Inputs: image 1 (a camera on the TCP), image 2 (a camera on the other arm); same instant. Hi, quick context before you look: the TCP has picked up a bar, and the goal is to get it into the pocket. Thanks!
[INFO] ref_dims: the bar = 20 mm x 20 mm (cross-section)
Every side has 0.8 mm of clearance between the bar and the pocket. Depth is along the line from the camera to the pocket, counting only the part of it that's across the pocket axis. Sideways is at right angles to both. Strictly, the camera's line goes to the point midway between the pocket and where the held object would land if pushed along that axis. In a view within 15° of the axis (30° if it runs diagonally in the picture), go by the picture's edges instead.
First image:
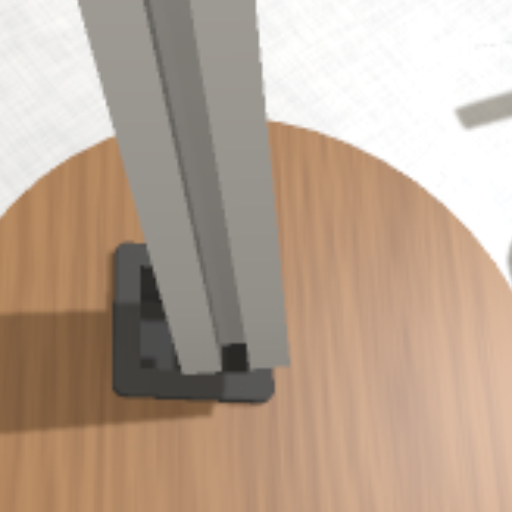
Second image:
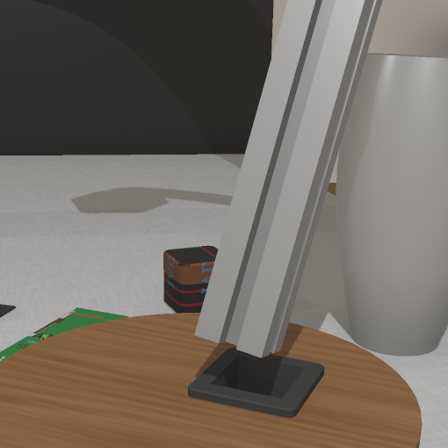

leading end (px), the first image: (233, 323)
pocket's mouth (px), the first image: (194, 319)
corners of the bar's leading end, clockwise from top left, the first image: (179, 282), (281, 273), (290, 366), (182, 374)
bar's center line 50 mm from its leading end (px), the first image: (205, 171)
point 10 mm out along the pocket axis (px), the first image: (203, 301)
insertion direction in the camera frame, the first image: [-0.14, 0.40, 0.91]
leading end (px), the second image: (238, 343)
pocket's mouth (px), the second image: (258, 375)
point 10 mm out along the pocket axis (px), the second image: (260, 344)
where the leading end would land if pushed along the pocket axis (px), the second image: (237, 379)
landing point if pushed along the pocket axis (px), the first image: (220, 342)
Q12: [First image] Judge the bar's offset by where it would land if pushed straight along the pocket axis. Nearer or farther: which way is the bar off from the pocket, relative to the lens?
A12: Nearer
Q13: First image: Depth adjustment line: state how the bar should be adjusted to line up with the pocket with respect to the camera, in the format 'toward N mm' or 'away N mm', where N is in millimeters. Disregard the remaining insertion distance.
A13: away 1 mm
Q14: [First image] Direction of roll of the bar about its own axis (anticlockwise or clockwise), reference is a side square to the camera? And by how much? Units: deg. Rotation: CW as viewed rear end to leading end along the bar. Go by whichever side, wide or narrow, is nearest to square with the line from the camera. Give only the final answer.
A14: clockwise, 5.5°
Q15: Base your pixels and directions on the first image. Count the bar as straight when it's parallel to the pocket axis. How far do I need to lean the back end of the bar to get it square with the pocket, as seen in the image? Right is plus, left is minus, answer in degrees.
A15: 19.0°
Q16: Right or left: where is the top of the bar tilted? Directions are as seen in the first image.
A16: left
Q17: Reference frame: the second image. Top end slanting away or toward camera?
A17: away
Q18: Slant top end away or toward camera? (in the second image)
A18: toward
